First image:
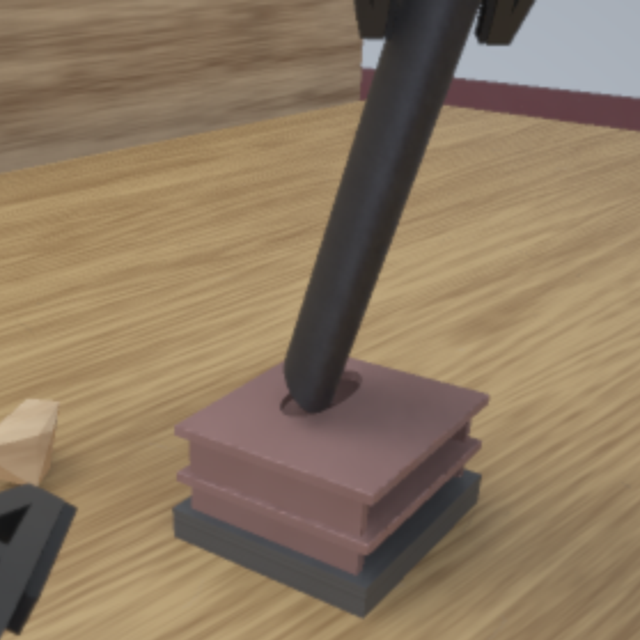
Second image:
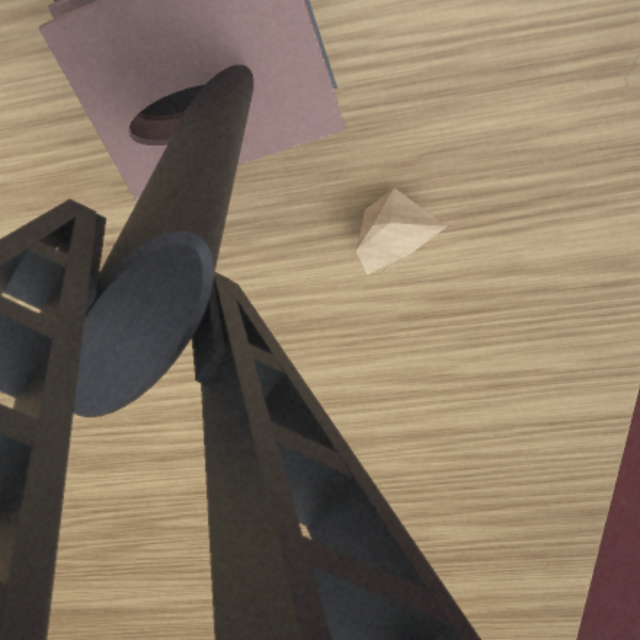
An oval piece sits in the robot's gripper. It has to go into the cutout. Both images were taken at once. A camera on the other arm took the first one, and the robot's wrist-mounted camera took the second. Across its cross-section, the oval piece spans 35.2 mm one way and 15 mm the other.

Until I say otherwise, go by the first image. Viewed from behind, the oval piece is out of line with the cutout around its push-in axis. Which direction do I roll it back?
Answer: Clockwise
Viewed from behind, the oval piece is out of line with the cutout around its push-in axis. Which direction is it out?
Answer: Counterclockwise
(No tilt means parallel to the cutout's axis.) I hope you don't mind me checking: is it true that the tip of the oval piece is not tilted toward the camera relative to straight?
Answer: Yes
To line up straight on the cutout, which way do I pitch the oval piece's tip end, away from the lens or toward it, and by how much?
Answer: Toward the lens, 8°
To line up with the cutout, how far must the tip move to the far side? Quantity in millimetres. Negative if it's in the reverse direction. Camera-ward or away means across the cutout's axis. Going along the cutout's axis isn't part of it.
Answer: +6.7
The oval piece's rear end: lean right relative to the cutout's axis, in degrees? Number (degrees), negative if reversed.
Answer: +14
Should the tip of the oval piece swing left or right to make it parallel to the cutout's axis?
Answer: Right
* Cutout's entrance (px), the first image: (322, 392)
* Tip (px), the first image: (308, 379)
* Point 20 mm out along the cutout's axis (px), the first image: (325, 326)
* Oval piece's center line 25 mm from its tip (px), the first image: (334, 301)
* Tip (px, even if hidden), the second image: (212, 118)
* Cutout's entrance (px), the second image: (186, 115)
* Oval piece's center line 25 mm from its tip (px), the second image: (202, 145)
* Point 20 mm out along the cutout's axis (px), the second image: (185, 152)
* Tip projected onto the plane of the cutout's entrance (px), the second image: (211, 106)
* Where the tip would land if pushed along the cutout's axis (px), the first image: (307, 402)
